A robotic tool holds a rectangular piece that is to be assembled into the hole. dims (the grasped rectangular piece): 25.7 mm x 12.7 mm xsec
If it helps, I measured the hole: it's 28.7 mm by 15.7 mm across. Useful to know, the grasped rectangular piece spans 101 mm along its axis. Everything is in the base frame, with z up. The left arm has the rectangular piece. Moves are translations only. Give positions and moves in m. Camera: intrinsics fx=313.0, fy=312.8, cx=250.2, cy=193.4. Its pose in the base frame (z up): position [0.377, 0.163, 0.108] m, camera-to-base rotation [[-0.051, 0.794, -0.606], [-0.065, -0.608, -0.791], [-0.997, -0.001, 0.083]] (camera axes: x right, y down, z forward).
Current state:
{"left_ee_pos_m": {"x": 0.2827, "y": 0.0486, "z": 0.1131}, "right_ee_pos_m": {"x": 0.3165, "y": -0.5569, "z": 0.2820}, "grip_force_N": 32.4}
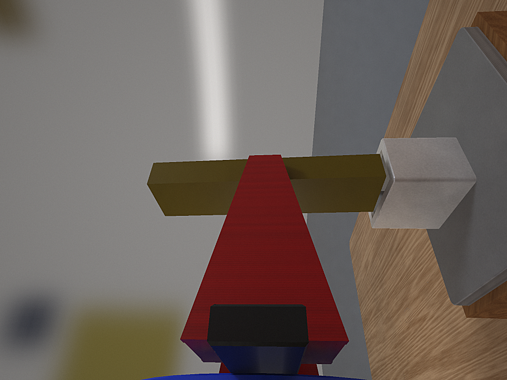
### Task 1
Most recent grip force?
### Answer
32.4 N
